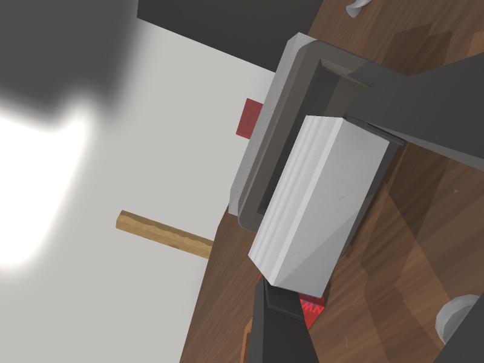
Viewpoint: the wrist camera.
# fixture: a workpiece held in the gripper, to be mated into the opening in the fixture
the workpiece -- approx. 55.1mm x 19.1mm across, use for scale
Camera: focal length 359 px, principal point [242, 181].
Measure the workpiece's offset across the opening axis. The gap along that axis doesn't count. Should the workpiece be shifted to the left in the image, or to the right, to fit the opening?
It should be shifted to the right.
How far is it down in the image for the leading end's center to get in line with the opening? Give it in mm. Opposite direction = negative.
-13.7
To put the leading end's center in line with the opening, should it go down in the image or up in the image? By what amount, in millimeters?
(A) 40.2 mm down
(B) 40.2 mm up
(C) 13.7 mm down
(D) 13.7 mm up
D
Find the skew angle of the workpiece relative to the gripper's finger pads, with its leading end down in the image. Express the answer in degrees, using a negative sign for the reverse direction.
10.2
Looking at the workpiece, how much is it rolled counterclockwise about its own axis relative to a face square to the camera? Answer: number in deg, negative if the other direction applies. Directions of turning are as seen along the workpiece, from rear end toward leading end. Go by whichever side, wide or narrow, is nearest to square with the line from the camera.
6.8
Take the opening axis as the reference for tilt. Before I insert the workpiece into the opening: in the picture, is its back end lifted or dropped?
Lifted
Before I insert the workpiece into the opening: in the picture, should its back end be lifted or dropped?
Dropped
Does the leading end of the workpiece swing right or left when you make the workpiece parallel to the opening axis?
right
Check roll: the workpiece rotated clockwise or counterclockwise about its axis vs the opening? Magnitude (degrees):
clockwise, 3.1°
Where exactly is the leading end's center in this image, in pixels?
[297, 194]
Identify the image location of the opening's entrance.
[320, 152]
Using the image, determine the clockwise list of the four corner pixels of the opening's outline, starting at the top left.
[323, 65], [383, 89], [317, 229], [262, 209]
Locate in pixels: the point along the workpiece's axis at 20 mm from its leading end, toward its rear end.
[325, 209]
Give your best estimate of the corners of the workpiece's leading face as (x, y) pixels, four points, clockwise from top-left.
[305, 115], [347, 135], [290, 267], [247, 254]
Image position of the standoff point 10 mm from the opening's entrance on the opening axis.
[325, 158]
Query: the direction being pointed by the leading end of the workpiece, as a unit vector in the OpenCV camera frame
[-0.29, -0.20, 0.93]
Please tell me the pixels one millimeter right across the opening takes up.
2.6
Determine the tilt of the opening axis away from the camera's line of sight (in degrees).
16.8°
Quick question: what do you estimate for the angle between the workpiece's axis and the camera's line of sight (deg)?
29.5°
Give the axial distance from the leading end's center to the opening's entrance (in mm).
11.0 mm
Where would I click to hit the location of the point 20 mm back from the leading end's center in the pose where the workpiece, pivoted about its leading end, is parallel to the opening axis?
[307, 214]
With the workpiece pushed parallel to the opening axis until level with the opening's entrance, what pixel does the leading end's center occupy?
[293, 185]
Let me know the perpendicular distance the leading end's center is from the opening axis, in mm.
16.8 mm
